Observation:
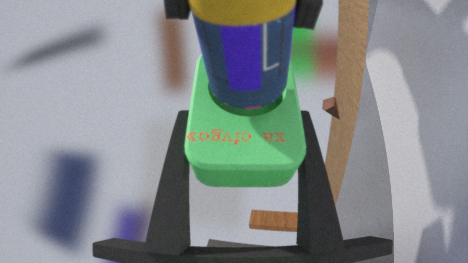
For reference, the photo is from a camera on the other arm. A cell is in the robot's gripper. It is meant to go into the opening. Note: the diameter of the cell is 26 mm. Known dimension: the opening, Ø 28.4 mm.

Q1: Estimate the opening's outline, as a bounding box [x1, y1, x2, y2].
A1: [208, 58, 286, 116]
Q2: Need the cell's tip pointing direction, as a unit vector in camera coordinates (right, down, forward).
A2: [0.08, 0.50, 0.86]
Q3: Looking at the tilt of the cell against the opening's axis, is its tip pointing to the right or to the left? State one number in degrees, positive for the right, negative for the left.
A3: 5
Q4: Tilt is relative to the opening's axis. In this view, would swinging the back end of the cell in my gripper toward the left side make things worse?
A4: Yes
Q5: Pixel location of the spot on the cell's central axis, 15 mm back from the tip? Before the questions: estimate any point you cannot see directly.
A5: (245, 43)
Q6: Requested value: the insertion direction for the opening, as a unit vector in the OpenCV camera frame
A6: [0.00, 0.50, 0.87]
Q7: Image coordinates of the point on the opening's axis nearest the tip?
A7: (248, 72)
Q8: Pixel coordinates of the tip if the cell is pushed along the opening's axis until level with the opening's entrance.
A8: (247, 90)
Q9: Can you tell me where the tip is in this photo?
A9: (248, 78)
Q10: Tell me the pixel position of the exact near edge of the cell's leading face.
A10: (246, 109)
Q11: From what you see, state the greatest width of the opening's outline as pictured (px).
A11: 78
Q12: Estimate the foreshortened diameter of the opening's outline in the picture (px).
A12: 58
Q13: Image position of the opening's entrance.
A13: (247, 84)
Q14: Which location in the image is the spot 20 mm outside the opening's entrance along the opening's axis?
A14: (249, 40)
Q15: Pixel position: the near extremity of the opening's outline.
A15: (245, 116)
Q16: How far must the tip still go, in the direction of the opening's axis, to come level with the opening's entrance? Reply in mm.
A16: 6.1 mm
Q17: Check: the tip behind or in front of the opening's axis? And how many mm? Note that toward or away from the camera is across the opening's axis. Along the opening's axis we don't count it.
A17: 2.9 mm in front
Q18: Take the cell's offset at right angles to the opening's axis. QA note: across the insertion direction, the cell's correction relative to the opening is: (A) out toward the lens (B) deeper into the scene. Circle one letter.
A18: B
